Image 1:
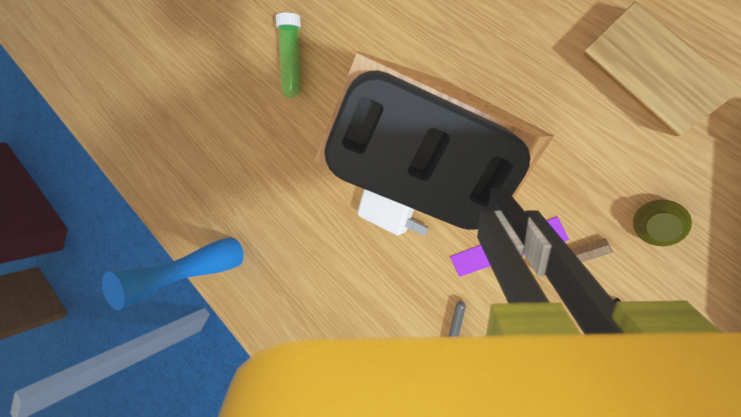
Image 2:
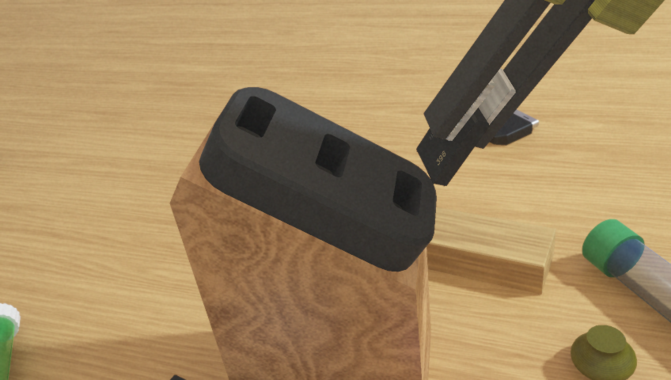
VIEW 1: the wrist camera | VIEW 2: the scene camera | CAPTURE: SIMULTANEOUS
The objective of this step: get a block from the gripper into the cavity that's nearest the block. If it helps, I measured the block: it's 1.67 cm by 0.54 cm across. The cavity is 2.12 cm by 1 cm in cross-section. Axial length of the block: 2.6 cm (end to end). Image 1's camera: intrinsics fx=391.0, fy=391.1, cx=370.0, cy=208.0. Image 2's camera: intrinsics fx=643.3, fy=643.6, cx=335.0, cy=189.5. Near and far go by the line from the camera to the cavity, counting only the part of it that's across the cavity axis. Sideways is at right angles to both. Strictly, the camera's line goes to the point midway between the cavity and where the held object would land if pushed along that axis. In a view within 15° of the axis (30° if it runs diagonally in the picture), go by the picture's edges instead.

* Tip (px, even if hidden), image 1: [495, 208]
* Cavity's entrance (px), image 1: [490, 182]
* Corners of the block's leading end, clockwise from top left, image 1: [491, 188], [503, 188], [499, 227], [486, 227]
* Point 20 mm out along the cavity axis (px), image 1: [506, 202]
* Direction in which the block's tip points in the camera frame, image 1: [0.02, -0.40, 0.92]
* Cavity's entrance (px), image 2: [407, 192]
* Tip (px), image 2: [430, 168]
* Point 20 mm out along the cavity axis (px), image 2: [438, 149]
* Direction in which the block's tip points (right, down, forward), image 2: [-0.41, 0.71, 0.57]
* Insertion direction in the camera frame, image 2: [-0.43, 0.68, 0.59]
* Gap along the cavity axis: 15.3 mm
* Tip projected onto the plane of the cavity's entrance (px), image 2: [406, 200]
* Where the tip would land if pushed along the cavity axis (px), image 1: [484, 192]

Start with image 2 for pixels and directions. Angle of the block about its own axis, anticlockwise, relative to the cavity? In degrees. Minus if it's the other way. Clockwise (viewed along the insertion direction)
+24.7

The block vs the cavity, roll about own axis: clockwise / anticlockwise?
Anticlockwise

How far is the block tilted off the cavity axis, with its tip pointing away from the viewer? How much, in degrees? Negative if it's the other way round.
-1.1

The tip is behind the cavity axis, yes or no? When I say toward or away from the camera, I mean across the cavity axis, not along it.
No

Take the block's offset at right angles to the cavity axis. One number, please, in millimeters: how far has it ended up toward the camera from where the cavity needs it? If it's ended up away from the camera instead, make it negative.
+4.7 mm
